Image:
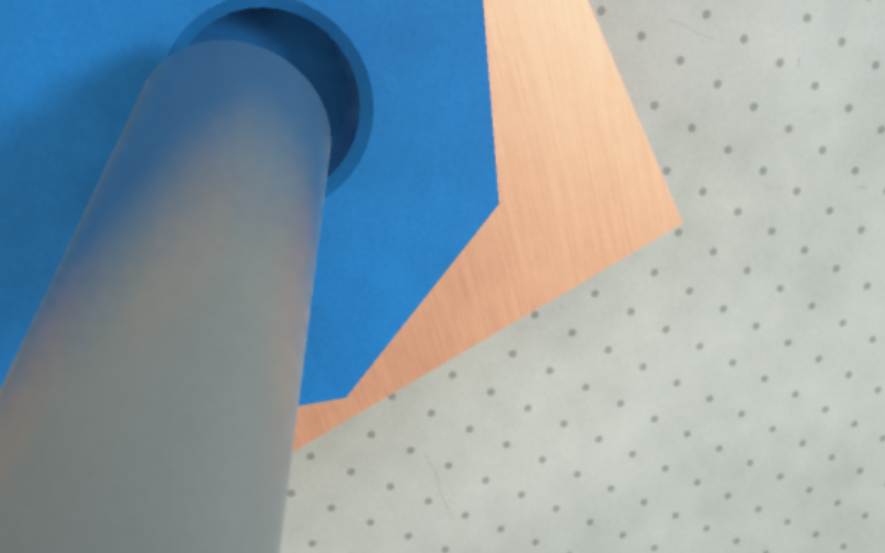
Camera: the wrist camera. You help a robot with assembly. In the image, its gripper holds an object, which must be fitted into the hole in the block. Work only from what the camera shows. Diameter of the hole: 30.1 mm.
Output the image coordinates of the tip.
(234, 135)
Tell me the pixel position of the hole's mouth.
(268, 108)
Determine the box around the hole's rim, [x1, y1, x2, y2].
[171, 9, 360, 200]
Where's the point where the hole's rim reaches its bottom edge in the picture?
(275, 200)
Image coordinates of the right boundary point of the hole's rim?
(361, 104)
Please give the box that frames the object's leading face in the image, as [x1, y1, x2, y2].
[136, 40, 330, 220]
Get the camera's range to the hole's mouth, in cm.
18.7 cm
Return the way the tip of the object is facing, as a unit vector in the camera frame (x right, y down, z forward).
[-0.05, -0.63, 0.77]
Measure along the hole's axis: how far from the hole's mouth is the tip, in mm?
Hard to tell from nearly end-on: roughly 3 to 23 mm. A look from the side would help.
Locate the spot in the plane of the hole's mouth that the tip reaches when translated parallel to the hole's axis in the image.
(231, 119)
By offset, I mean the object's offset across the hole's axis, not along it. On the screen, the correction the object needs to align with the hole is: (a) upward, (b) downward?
(a) upward
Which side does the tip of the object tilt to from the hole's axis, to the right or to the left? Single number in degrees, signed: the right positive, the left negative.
10
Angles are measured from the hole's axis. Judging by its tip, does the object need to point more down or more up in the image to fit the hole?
down
